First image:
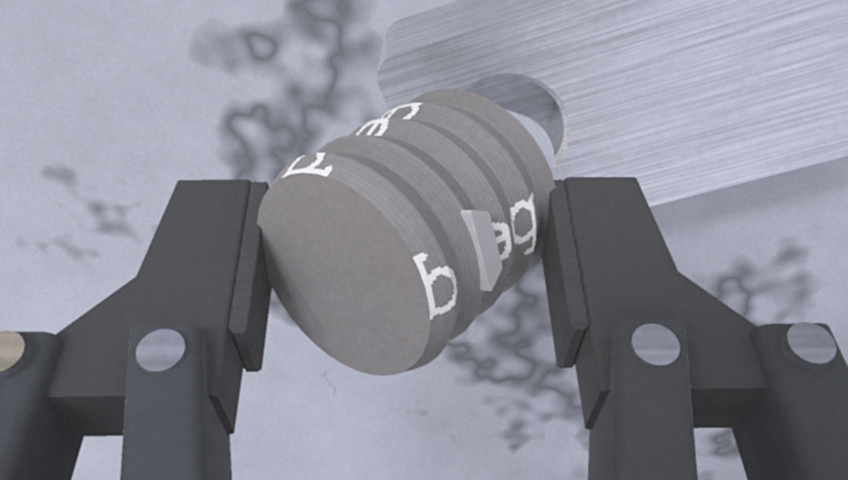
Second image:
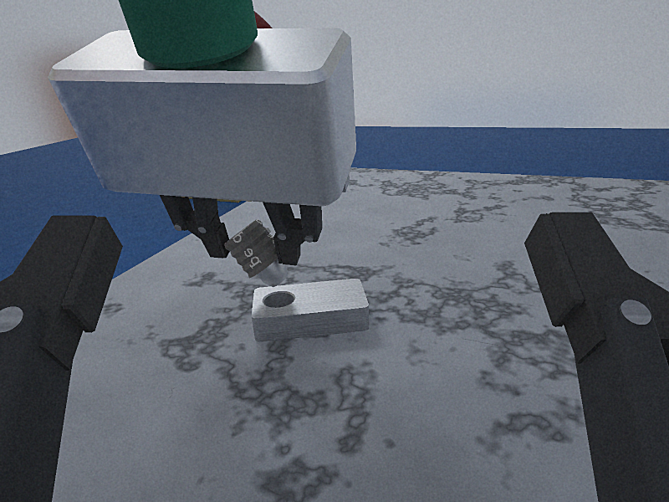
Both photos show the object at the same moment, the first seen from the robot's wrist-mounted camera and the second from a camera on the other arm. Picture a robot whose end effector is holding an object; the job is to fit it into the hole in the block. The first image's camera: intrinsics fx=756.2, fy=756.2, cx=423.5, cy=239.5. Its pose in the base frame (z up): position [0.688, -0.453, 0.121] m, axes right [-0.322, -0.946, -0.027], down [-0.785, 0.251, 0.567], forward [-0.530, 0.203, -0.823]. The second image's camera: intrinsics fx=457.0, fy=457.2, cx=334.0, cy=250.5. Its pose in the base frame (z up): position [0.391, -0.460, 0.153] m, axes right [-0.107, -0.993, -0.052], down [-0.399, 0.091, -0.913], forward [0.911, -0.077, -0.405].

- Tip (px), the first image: (518, 152)
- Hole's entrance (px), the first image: (504, 135)
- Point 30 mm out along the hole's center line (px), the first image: (519, 247)
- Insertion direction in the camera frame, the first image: [0.03, -0.57, 0.82]
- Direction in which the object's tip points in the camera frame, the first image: [0.59, -0.43, 0.68]
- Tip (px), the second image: (280, 281)
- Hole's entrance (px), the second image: (278, 299)
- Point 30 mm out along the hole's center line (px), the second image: (273, 254)
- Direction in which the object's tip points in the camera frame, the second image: [0.59, 0.79, 0.18]
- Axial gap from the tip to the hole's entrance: 10.8 mm
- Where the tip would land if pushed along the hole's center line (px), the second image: (282, 296)
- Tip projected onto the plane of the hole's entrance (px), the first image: (512, 118)

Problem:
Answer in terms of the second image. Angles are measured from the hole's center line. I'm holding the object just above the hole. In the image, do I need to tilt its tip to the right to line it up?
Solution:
No

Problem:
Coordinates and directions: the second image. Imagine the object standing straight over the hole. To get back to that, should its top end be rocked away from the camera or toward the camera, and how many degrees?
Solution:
Toward the camera, 16 degrees.

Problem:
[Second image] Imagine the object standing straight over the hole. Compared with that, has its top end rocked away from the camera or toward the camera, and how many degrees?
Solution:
Away from the camera, 16 degrees.

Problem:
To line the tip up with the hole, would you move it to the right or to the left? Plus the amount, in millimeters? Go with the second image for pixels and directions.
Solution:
2.1 mm left

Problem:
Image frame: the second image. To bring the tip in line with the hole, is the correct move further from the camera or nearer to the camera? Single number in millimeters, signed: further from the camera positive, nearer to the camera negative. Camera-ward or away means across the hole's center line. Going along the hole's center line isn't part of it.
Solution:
-2.2
